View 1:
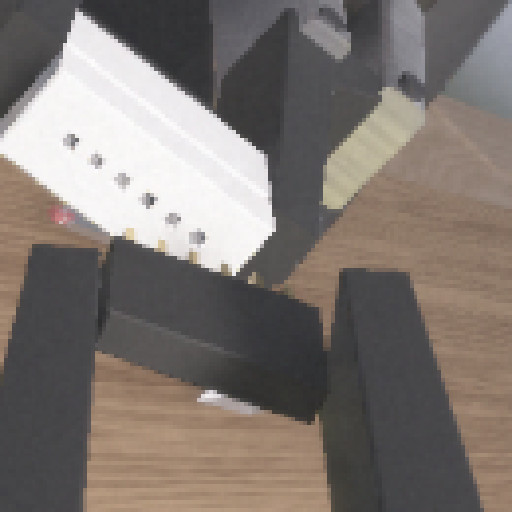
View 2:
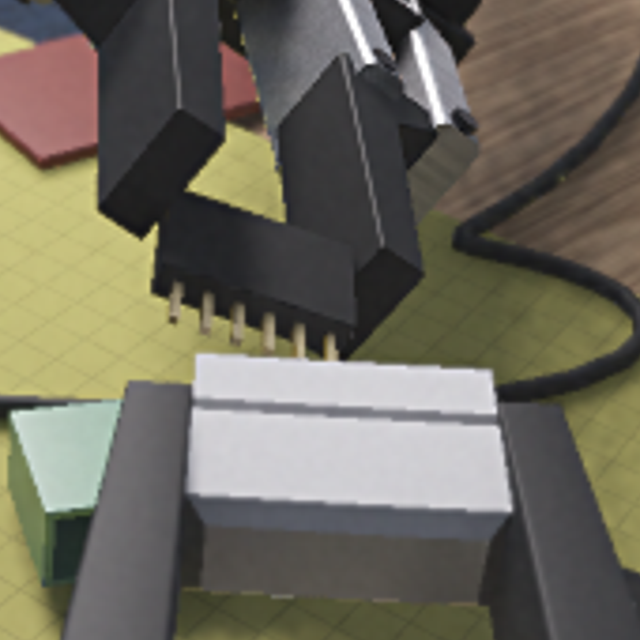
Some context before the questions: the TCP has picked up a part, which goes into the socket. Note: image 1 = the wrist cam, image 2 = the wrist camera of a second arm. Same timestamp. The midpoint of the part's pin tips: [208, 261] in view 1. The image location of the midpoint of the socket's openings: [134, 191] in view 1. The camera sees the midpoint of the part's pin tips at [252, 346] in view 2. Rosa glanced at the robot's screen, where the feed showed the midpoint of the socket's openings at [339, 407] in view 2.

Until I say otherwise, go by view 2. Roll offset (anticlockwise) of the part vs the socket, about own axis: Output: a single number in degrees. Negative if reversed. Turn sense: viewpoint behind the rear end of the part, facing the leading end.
18
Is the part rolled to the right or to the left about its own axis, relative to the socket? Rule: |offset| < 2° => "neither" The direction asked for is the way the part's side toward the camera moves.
right
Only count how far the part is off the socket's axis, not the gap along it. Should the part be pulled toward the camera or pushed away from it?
pushed
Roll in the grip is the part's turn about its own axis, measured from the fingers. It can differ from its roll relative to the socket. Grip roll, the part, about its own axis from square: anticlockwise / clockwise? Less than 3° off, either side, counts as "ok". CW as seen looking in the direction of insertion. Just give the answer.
clockwise
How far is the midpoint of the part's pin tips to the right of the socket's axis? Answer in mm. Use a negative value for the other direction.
-8.8
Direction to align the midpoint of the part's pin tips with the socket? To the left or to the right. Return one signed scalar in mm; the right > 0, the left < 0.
8.8
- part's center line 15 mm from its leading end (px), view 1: [210, 327]
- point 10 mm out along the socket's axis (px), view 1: [132, 229]
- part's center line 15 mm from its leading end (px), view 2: [254, 269]
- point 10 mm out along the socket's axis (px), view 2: [336, 350]
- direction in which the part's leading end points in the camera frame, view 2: [-0.10, 0.51, -0.85]
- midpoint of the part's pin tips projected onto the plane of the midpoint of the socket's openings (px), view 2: [251, 391]
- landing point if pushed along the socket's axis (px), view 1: [207, 230]
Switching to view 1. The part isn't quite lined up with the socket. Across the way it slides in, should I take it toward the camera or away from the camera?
toward
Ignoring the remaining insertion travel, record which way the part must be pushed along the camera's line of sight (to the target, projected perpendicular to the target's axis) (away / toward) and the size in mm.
Toward, 4.6 mm
